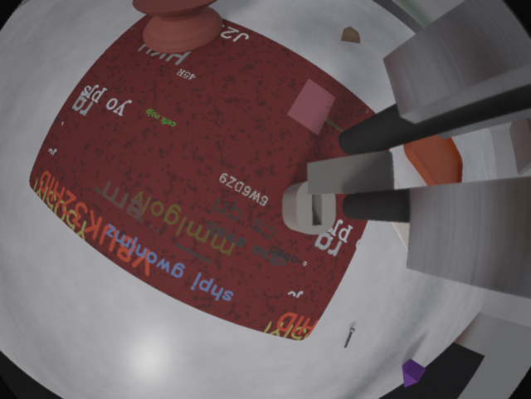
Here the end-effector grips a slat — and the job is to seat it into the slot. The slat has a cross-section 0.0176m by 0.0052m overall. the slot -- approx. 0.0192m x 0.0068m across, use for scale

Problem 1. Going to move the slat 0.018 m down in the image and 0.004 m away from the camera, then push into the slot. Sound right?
No. Tilt the slat's rear end 4° up in the image and 22° toward the camera, pivoting on its tip. Then make that move, and slide it straight in.
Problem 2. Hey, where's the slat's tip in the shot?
(310, 178)
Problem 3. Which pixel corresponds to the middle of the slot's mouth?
(317, 209)
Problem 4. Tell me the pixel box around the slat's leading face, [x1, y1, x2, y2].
[306, 163, 313, 194]
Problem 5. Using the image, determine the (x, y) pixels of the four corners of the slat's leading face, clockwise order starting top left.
(306, 163), (312, 164), (313, 194), (307, 194)
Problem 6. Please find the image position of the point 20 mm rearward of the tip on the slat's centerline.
(339, 176)
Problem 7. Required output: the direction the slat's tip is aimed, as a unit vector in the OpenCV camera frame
[-0.58, -0.01, 0.81]
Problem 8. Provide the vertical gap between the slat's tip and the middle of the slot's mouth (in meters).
0.003
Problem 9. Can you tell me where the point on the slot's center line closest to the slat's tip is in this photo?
(319, 209)
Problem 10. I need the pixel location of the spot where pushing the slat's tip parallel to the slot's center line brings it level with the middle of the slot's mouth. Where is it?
(307, 179)
